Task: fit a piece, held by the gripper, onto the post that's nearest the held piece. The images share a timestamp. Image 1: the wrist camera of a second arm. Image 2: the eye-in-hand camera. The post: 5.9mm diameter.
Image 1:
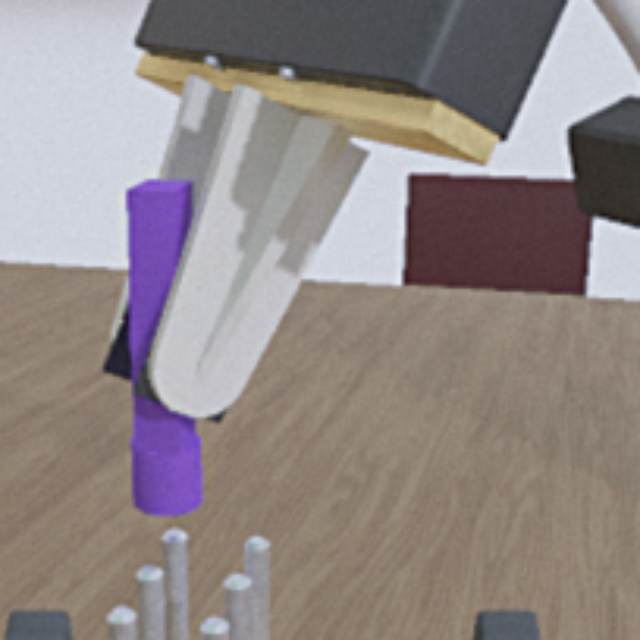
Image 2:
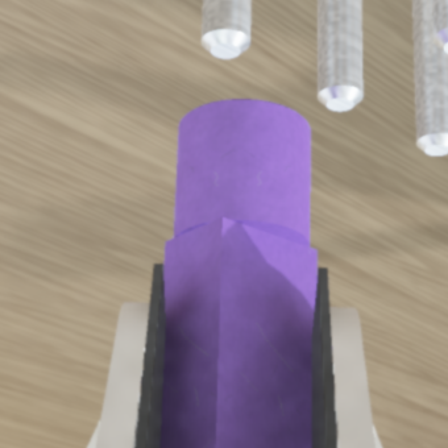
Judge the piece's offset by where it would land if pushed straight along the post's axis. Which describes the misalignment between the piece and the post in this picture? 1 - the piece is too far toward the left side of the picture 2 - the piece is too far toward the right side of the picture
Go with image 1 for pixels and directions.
1
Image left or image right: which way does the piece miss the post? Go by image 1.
Image left
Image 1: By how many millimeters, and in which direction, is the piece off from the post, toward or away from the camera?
3.4 mm toward the camera
